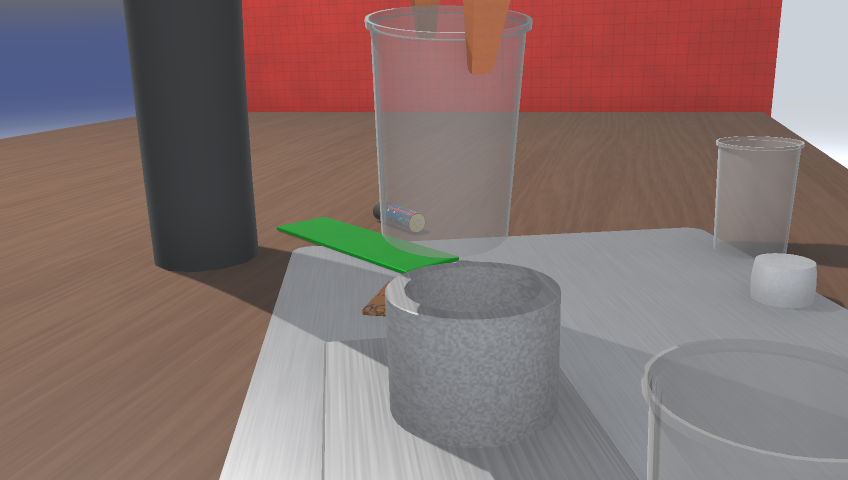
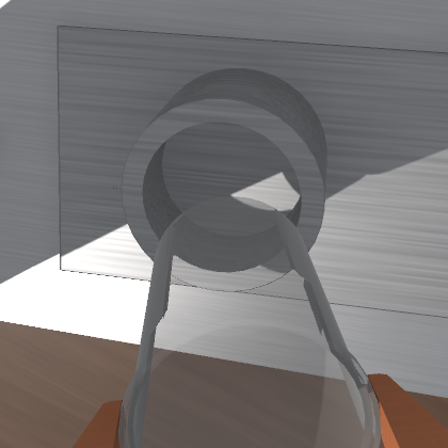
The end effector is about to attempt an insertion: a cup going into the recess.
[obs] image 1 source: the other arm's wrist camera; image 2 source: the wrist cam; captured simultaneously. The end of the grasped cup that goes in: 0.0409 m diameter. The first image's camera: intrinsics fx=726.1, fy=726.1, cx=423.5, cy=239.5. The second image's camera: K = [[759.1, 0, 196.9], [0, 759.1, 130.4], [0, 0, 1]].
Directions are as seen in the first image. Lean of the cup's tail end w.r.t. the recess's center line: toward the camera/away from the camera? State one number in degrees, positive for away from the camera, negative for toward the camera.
-10
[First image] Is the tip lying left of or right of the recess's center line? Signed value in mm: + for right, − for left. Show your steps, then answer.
Tip at [444, 228], recess at [472, 287]
Gap along the axis ≈ 23.0 mm
Pushed straight in, it lands at [446, 296]
Its miss has a component of 26.1 px left
Scale that way ≈ 2.97 px/mm
Offset = 26.1 / 2.97 = 8.8 mm
Answer: -8.8
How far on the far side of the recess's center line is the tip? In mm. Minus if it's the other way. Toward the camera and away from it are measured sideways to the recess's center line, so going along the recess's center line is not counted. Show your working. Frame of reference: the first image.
The first image: tip at [444, 228], recess at [472, 287]
The second image: tip at [231, 269], recess at [220, 199]
Let g be the gap along the axis, d the offset away from the first image's camera, and s the offset to the right in the first image
s ≈ -8.8 mm
In the first image it looks 18.9 mm out along the axis: 0.94 g + 0.33 d + 0.01 s = 18.9
In the second image it looks 9.5 mm across the axis (right is positive): -0.99 d - 0.14 s = 9.5
Solving: g = 23.1 mm, d = -8.4 mm
Answer: -8.4
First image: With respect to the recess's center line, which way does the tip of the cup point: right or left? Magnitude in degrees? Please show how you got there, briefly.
Tip at [444, 228]
50 mm back along its center line: [447, 74]
If it were straight, that would be at [441, 69]
The difference has a component of 6.5 px right
At about 3.35 px/mm, that's 6.5 / 3.35 = 1.9 mm
Its tail end leans asin(1.9 / 50) = 2° that way, so its tip points left
Answer: Left, 2°
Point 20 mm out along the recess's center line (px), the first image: [471, 230]
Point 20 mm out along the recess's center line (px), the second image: [209, 226]
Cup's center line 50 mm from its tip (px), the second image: [243, 382]
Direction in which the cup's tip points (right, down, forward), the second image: [-0.01, -0.28, 0.96]
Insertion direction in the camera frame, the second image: [0.18, -0.28, 0.94]
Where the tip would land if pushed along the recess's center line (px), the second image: [241, 233]
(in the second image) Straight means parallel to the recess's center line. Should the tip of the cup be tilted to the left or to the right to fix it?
The tip should be tilted to the right.
